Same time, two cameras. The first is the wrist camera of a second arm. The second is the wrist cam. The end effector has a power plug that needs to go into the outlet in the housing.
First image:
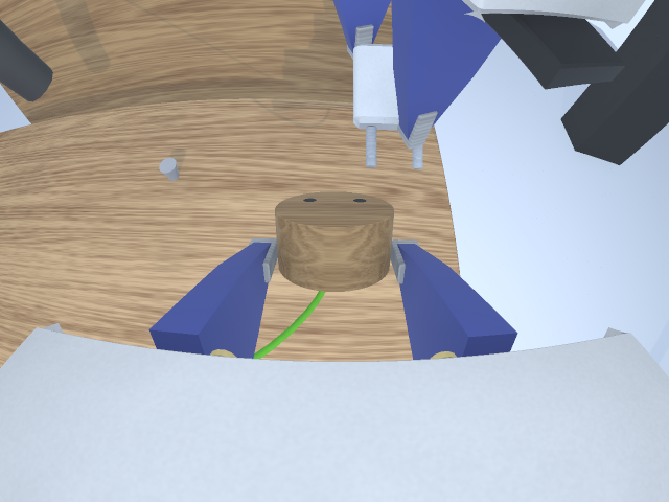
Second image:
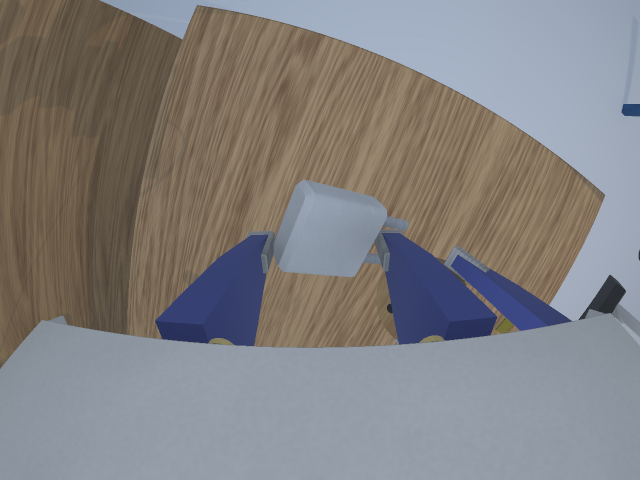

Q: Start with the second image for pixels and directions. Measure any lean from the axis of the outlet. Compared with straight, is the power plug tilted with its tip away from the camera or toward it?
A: It's tilted with its tip toward the camera.
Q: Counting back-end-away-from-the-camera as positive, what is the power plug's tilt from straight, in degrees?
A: 12 degrees
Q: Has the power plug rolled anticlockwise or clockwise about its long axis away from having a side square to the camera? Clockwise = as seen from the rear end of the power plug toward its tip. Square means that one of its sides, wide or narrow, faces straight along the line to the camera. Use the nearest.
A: Clockwise
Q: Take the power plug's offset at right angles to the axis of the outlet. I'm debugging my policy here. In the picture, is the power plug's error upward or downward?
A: Upward
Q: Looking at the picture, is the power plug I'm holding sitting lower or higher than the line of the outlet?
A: higher
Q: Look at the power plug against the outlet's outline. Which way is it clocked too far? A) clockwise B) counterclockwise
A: A
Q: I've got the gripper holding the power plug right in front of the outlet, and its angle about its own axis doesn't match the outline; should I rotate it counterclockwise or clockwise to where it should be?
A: Rotate it 3° counterclockwise.
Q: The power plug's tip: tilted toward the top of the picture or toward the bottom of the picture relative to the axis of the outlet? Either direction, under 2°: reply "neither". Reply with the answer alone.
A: Down
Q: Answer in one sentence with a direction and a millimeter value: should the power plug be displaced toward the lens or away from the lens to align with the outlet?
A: It should be displaced 10 mm away from the lens.
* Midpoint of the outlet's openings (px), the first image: (334, 200)
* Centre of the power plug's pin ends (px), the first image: (394, 168)
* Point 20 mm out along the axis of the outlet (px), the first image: (335, 147)
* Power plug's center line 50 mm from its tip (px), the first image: (392, 55)
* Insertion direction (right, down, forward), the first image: [-0.01, 0.91, 0.42]
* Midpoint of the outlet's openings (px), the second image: (399, 294)
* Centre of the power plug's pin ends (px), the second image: (395, 243)
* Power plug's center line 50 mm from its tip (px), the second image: (293, 226)
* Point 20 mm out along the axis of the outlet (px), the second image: (375, 301)
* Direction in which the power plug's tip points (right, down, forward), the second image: [0.86, 0.12, 0.49]
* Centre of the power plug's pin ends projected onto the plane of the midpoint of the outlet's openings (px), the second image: (408, 242)
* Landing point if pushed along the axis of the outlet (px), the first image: (393, 194)
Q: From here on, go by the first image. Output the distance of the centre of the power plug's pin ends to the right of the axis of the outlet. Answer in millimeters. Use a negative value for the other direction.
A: 23
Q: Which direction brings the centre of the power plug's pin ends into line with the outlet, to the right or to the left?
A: Left
